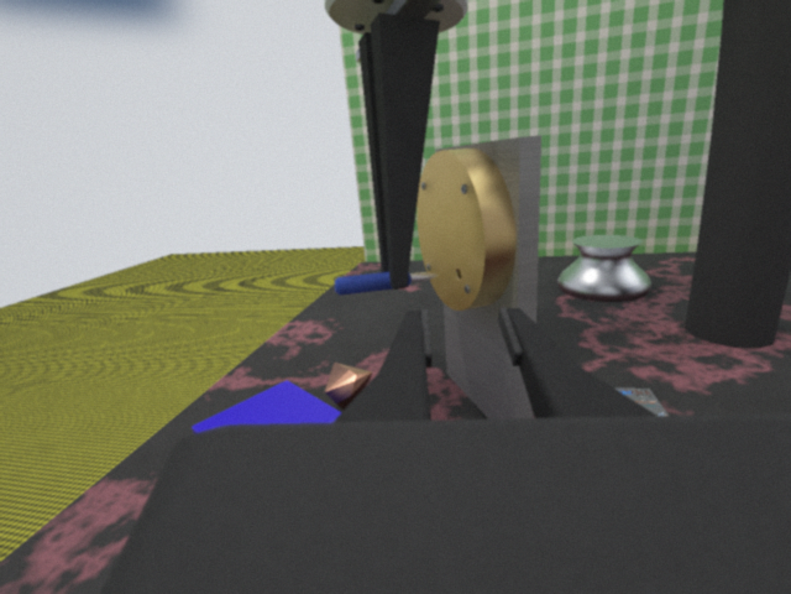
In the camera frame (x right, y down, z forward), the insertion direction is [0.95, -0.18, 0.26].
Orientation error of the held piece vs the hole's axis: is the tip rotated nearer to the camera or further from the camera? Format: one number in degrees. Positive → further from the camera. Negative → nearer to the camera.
-1

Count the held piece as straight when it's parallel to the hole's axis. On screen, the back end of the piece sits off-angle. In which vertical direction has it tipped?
Up

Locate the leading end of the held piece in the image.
(437, 275)

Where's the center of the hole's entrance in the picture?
(458, 274)

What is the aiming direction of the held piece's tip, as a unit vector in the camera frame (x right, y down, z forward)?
[0.96, -0.12, 0.25]

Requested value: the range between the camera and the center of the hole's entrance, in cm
23.0 cm

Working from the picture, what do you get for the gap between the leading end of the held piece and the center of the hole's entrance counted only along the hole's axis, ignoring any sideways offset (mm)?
12.8

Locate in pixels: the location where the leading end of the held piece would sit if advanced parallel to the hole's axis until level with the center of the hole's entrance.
(458, 271)
